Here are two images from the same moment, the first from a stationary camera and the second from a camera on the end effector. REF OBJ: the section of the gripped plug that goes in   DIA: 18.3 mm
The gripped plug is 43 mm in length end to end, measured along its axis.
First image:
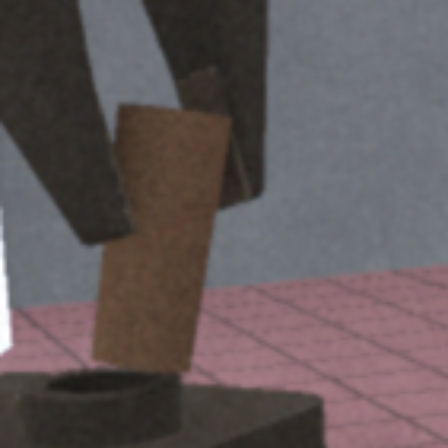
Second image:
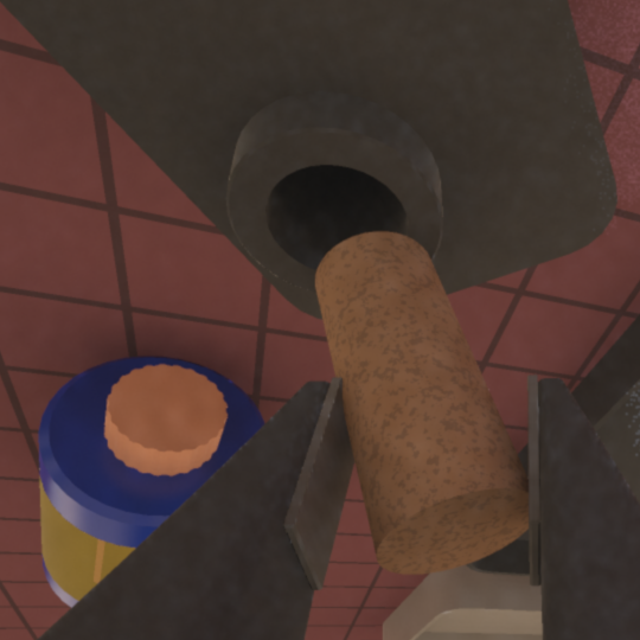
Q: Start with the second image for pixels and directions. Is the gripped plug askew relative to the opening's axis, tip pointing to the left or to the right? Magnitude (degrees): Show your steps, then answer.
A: Tip at (375, 278)
30 mm back along its center line: (430, 442)
If it were straight, that would be at (372, 450)
The difference has a component of 57.0 px to the right
At about 8.21 px/mm, that's 57.0 / 8.21 = 6.9 mm
Its rear end leans asin(6.9 / 30) = 13° that way, so its tip points to the left
So: 13° left
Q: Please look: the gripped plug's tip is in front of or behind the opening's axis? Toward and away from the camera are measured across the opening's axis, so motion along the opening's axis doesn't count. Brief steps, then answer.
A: The second image: tip at (375, 278), opening at (339, 225)
The first image: tip at (140, 366), opening at (100, 381)
Let g be the gap along the axis, d the offset away from the second image's camera, and s the offset to the right in the second image
s ≈ 5.3 mm
In the second image it looks 6.9 mm out along the axis: 0.64 g + 0.77 d - 0.03 s = 6.9
In the first image it looks 2.1 mm out along the axis: 0.98 g - 0.18 d + 0.06 s = 2.1
Solving: g = 3.0 mm, d = 6.6 mm
So: behind
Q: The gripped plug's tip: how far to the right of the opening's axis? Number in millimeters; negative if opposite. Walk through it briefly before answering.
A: Tip at (375, 278), opening at (339, 225)
Gap along the axis ≈ 3.1 mm
Pushed straight in, it lands at (375, 264)
Its miss has a component of 38.2 px to the right
Scale that way ≈ 7.17 px/mm
Offset = 38.2 / 7.17 = 5.3 mm
So: 5.3
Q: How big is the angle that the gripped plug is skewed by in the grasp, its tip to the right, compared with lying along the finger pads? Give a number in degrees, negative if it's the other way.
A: -20
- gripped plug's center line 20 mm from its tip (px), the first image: (156, 250)
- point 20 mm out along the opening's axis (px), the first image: (91, 267)
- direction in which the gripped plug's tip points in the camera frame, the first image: [-0.14, 0.98, 0.16]
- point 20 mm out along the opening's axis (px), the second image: (332, 331)
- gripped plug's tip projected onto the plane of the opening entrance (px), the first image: (141, 383)
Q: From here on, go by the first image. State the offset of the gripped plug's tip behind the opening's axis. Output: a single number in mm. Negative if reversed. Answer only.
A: -4.5
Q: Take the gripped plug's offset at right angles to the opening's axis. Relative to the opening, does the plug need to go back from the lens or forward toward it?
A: Back from the lens, 4.5 mm.
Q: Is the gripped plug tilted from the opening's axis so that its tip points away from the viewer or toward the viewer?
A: toward
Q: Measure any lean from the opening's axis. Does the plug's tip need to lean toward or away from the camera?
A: It needs to lean away from the camera.
